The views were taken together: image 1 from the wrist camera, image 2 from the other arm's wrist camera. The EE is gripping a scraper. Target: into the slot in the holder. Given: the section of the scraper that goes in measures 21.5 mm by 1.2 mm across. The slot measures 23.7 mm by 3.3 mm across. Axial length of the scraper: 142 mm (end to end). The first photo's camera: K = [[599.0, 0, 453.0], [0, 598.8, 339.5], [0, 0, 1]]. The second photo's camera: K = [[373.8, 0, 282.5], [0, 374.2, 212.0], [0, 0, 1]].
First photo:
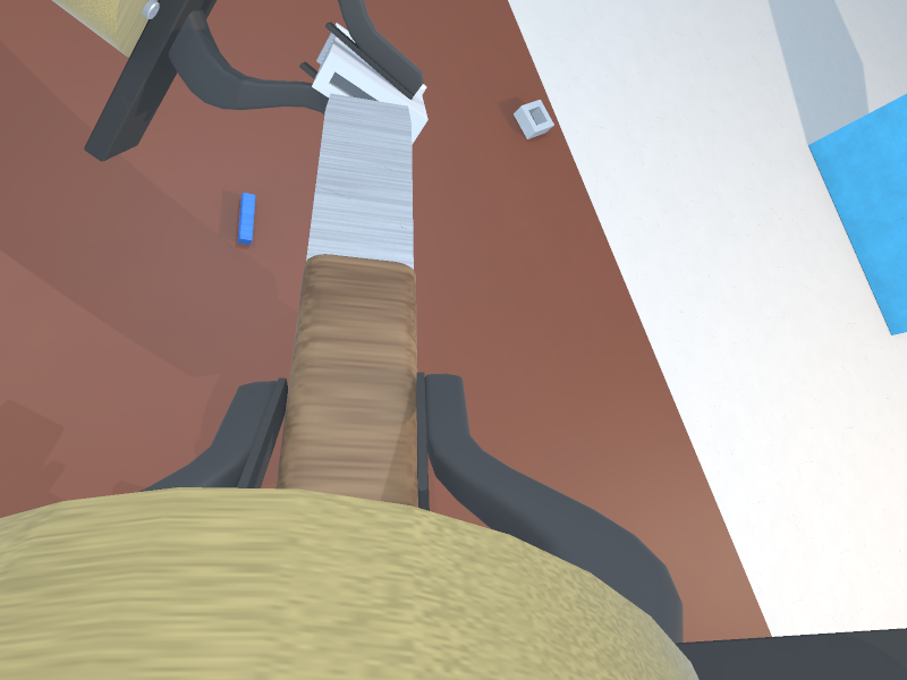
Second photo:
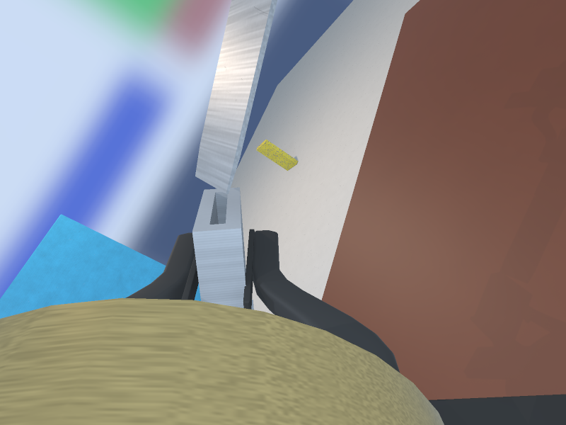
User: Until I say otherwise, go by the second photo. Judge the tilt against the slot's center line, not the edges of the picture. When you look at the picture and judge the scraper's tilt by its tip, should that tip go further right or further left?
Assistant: The tip should go further right.
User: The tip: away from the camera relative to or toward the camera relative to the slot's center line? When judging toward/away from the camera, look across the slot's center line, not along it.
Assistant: toward
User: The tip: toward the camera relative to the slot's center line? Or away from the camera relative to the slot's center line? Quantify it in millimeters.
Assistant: toward, 1.2 mm
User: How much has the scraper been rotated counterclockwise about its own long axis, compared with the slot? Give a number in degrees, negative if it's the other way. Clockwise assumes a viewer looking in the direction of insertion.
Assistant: 24
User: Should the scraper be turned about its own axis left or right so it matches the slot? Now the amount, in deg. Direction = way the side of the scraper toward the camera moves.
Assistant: left, 24 degrees
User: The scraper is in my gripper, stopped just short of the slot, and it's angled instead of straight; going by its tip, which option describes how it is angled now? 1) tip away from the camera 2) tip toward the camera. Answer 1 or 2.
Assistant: 2
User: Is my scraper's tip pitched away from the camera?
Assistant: No.
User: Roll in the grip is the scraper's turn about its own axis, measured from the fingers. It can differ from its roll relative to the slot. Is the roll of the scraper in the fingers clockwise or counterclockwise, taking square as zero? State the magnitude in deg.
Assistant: clockwise, 12 degrees
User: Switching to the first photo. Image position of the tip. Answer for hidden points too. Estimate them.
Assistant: [369, 100]
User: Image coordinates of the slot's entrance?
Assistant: [371, 103]
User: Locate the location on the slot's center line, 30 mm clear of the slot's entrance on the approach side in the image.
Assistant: [369, 136]
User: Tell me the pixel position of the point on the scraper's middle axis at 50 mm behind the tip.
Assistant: [362, 239]
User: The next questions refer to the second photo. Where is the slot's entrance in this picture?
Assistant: [219, 206]
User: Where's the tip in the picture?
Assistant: [210, 184]
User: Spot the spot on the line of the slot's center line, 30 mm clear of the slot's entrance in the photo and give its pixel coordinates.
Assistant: [206, 72]
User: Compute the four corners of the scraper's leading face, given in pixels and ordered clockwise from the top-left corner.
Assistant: [195, 176], [197, 176], [227, 193], [225, 193]
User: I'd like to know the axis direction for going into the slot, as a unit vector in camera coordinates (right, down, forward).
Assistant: [0.03, 0.94, 0.34]
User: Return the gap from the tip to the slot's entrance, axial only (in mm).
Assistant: 5.9 mm
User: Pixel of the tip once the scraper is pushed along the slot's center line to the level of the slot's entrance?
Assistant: [212, 208]
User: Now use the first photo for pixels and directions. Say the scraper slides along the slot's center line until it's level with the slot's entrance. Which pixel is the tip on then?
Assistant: [370, 95]
